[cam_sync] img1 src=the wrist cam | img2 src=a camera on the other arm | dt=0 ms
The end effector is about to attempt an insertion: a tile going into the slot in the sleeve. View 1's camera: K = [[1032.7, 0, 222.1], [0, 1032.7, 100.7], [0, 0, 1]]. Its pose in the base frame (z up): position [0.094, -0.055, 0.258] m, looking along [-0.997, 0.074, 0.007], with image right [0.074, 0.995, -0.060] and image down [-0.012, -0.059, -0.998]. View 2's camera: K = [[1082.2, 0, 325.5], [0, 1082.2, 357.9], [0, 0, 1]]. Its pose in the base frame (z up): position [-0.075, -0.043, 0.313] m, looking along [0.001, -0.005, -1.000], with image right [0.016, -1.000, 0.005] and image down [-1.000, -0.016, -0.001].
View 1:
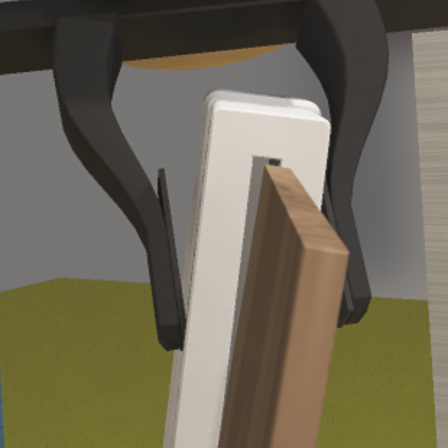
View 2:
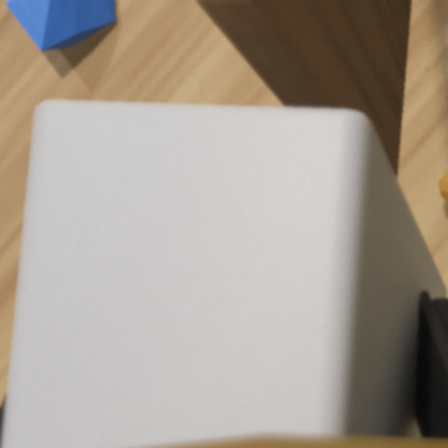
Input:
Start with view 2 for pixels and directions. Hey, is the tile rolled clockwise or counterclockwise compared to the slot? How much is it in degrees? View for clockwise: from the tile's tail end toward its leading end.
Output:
Clockwise, 3 degrees
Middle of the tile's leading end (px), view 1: (246, 354)
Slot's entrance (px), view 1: (244, 339)
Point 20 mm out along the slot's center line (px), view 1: (249, 380)
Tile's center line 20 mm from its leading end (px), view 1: (251, 400)
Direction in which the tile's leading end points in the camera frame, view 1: [-0.01, -0.04, 1.00]
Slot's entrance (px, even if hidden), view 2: (314, 227)
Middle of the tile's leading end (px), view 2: (323, 130)
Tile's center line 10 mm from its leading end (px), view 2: (333, 13)
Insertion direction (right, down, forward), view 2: [-0.08, 1.00, -0.05]
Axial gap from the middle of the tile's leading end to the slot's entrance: 8.2 mm
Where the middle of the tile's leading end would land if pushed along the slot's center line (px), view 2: (315, 227)
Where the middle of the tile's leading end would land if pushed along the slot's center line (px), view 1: (244, 339)
